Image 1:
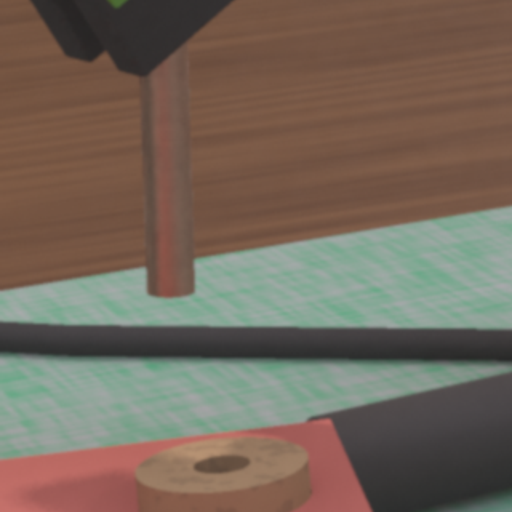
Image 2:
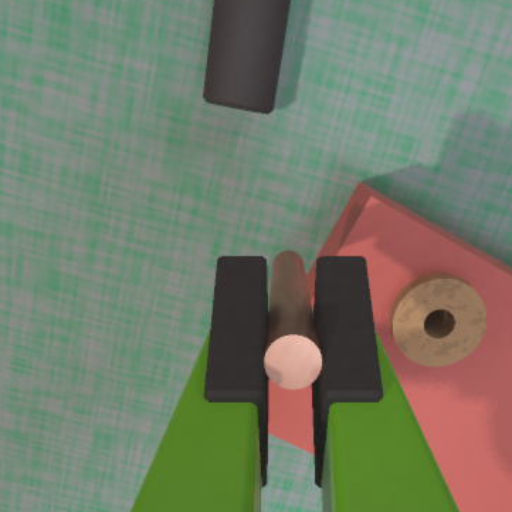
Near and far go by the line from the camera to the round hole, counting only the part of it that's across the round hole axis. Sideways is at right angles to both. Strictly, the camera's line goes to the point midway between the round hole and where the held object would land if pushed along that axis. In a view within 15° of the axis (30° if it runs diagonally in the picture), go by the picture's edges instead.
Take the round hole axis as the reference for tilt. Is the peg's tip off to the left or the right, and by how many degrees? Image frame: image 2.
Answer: The left, 3°
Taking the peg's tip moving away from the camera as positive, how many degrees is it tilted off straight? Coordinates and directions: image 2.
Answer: 3°
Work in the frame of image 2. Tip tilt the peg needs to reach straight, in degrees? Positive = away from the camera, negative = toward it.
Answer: -3°
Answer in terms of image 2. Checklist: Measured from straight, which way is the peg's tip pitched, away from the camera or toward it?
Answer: The tip is pitched 3° away from the camera.
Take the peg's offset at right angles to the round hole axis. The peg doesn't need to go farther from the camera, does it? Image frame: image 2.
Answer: Yes, it does.
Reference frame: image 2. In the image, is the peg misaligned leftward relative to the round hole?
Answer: Yes
